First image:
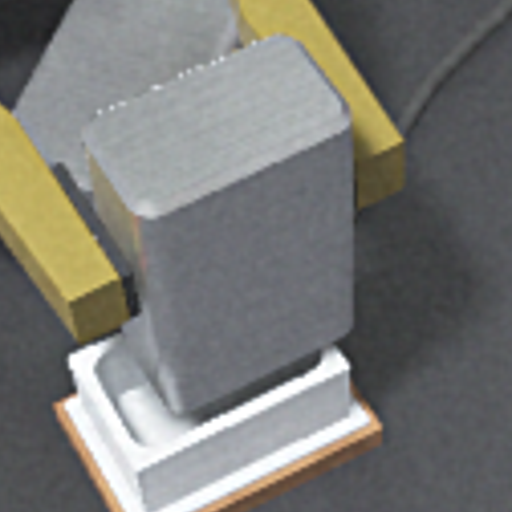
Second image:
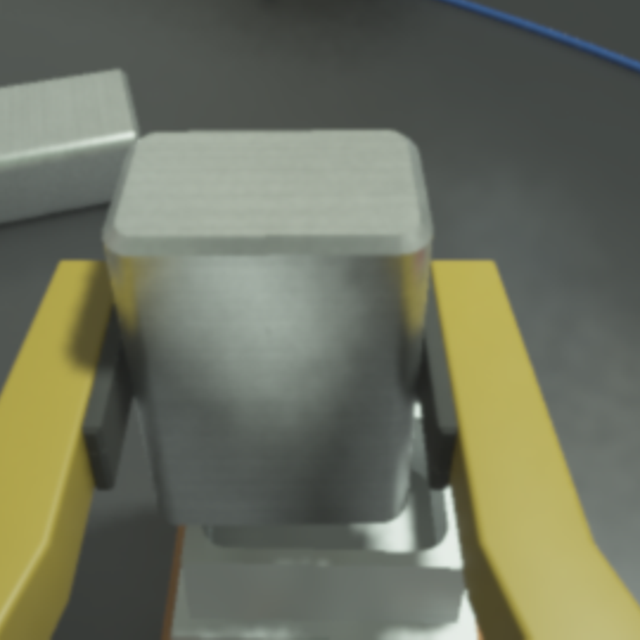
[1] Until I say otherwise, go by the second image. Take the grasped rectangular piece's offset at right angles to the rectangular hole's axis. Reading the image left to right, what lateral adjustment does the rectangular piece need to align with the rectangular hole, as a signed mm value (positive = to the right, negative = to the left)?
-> +5.2 mm
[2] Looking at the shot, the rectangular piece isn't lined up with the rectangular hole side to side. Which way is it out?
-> Left
